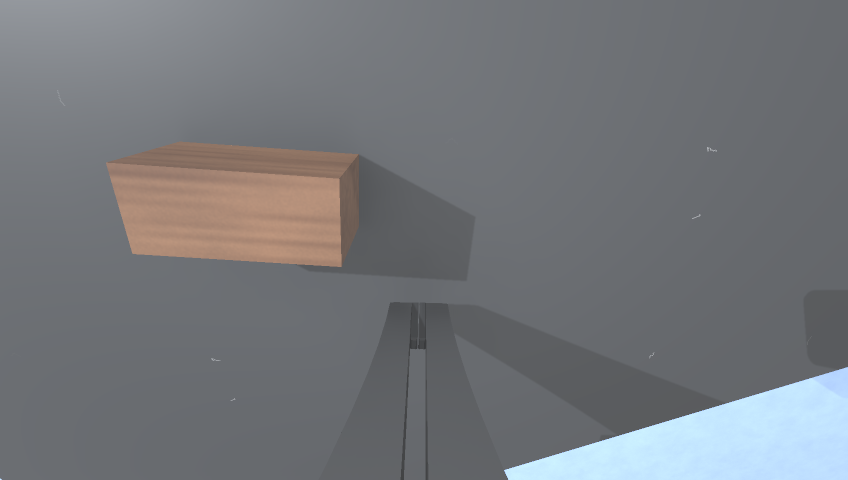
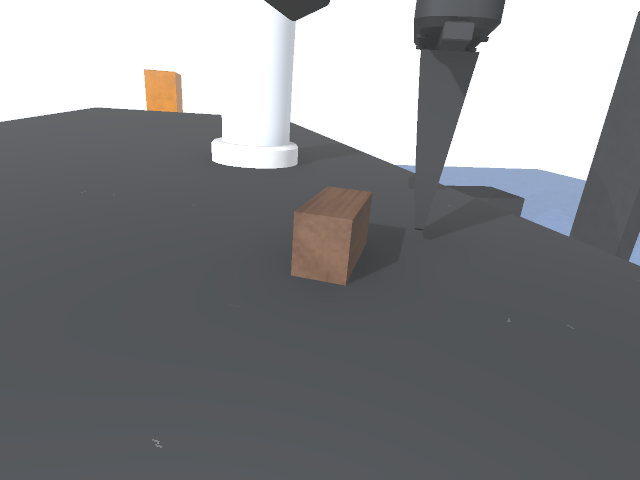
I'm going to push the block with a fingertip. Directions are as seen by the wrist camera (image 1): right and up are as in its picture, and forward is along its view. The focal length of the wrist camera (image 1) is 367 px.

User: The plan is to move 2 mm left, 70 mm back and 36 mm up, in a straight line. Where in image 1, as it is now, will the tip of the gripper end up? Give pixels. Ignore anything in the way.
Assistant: (393, 139)

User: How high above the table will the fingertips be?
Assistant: 56 mm

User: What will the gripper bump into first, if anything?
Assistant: Nothing
